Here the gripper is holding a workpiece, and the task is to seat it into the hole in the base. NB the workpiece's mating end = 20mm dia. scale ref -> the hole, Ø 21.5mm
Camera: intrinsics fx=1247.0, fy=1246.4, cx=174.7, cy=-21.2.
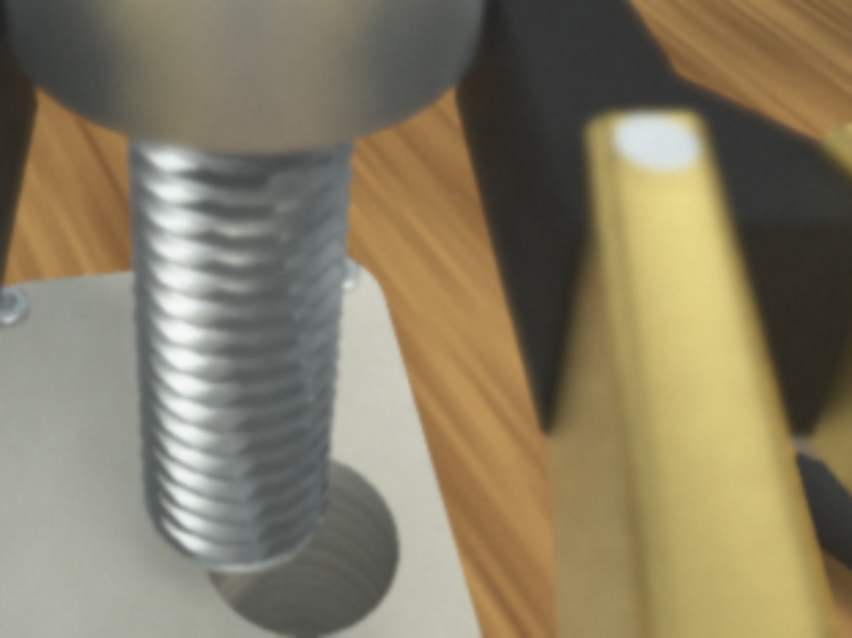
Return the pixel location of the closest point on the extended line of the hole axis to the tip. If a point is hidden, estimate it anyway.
(300, 500)
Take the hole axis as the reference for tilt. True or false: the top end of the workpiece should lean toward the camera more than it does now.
True
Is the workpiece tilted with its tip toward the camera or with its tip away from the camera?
It's tilted 4° with its tip toward the camera.
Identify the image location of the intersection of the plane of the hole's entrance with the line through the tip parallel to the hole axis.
(237, 534)
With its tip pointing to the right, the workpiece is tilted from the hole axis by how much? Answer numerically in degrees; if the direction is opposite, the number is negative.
-2
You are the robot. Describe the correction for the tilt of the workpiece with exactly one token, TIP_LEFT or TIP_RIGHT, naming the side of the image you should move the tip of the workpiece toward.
TIP_RIGHT
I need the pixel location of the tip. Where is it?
(235, 495)
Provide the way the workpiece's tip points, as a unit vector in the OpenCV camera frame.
[0.02, 0.86, 0.50]
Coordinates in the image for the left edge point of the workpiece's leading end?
(150, 492)
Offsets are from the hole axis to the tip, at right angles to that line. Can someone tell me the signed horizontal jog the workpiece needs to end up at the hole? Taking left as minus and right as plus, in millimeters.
+6.8 mm
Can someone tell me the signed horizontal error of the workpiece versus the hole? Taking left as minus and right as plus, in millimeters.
-6.8 mm
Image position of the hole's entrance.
(299, 539)
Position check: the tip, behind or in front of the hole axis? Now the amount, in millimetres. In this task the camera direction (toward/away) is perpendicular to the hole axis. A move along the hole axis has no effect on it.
Behind, 0.5 mm
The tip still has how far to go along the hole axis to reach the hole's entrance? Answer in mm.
7.2 mm
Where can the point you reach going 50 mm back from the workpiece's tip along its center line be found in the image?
(239, 115)
